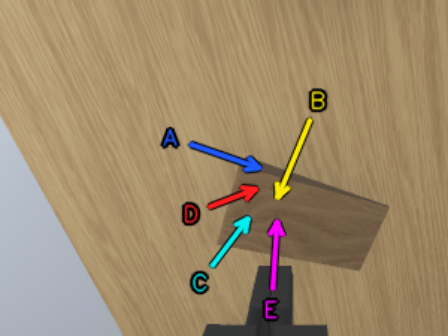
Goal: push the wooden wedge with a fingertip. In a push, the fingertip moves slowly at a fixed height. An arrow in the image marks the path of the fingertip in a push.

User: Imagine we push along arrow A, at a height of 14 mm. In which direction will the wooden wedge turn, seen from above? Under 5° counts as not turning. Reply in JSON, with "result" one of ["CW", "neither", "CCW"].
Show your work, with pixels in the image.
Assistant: The push goes from [191, 144] to [259, 167].
In the image, it goes mostly right.
The center of mass is at [286, 215].
The push's line passes above the center of mass.
Pushing right, above the center of mass, turns it clockwise.
Answer: {"result": "CW"}
